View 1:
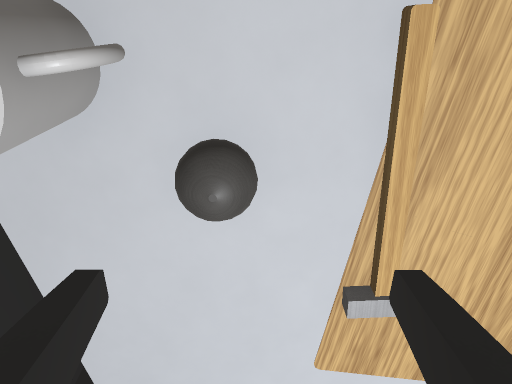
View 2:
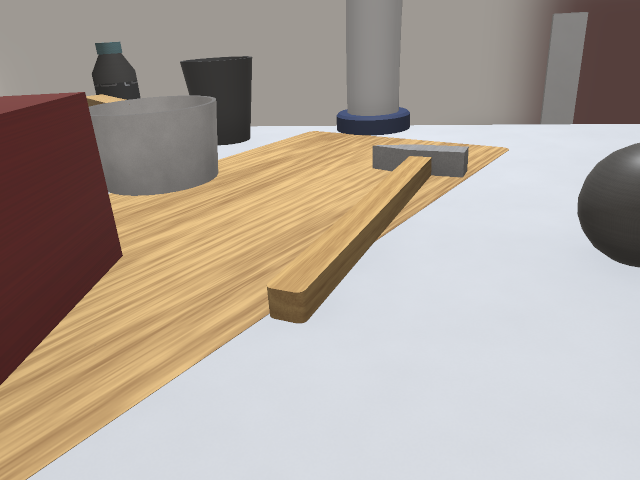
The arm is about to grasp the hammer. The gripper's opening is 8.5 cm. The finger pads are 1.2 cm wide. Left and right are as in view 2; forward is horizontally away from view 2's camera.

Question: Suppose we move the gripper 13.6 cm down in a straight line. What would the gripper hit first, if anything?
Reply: Nothing
